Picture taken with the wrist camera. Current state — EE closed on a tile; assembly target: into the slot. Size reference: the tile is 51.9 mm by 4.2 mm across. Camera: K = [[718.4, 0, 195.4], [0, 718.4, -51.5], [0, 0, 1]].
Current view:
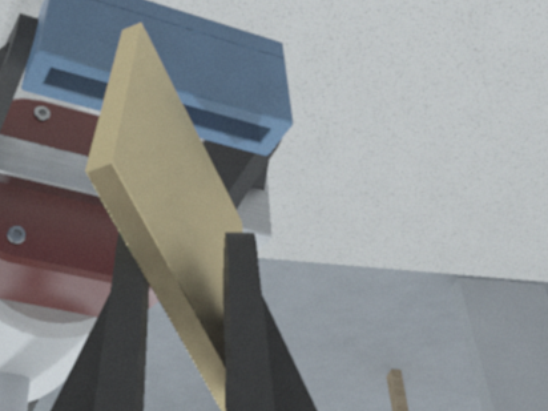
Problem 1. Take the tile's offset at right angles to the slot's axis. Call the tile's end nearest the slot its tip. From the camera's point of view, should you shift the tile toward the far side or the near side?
The far side
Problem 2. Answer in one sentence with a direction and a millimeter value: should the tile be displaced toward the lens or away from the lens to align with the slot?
It should be displaced 6.9 mm away from the lens.
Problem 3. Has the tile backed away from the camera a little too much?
No
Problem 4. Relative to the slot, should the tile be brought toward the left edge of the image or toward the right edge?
It should be brought toward the left edge.
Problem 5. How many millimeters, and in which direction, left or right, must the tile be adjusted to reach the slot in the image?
5.4 mm, left
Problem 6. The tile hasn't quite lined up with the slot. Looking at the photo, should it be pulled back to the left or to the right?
It should be pulled back to the left.
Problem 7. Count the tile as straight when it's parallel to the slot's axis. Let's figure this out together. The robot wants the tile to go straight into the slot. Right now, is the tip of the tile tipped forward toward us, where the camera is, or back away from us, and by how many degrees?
Back away from us, 21 degrees.
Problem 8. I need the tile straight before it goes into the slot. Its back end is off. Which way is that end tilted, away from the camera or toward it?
Toward the camera.
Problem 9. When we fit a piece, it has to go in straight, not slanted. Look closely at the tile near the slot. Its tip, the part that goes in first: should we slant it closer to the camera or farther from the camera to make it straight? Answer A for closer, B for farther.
A
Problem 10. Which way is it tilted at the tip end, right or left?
right
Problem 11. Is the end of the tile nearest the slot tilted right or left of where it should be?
right
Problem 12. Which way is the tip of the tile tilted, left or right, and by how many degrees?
Right, 2 degrees
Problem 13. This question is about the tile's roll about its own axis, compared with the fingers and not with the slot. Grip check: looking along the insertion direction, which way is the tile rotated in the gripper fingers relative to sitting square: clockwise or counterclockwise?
Counterclockwise
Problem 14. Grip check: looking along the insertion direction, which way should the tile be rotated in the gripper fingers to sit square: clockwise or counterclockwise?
Clockwise
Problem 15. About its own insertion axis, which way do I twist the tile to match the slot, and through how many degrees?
Counterclockwise, through 42 degrees.
